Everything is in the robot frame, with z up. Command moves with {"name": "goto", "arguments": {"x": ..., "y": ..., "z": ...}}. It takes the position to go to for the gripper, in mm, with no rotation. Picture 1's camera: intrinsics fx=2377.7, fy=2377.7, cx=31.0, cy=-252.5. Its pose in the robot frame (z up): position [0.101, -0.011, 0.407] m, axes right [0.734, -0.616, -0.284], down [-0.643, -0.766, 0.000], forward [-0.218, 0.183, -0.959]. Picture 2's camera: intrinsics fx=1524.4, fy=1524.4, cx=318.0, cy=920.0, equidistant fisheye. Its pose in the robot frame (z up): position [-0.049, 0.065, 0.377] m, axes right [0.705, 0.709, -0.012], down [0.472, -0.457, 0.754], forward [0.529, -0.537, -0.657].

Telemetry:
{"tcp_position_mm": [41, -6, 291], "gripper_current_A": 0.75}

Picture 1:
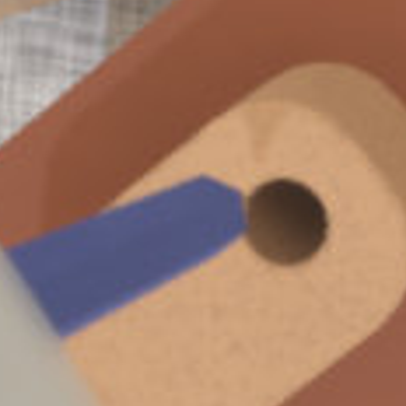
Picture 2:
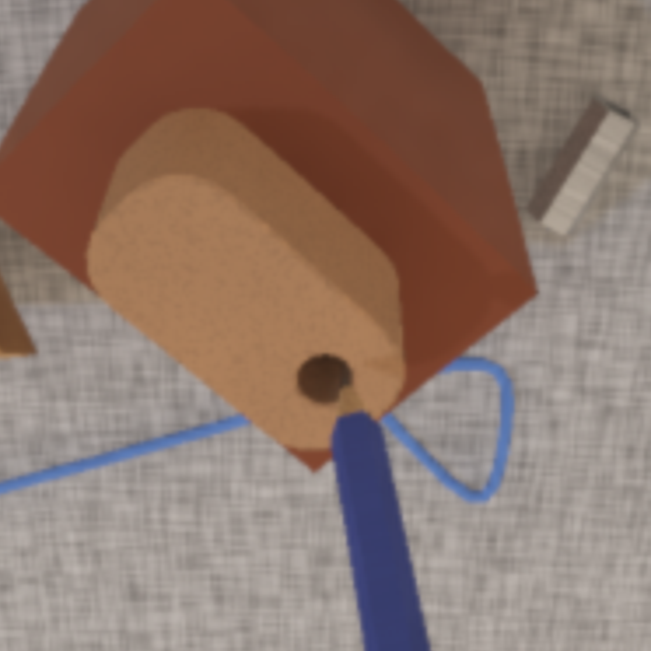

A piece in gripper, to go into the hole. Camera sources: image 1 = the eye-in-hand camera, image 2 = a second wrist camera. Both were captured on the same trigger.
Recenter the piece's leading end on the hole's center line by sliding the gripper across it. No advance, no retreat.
{"name": "goto", "arguments": {"x": 41, "y": -11, "z": 291}}
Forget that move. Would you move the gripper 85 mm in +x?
{"name": "goto", "arguments": {"x": 126, "y": -6, "z": 291}}
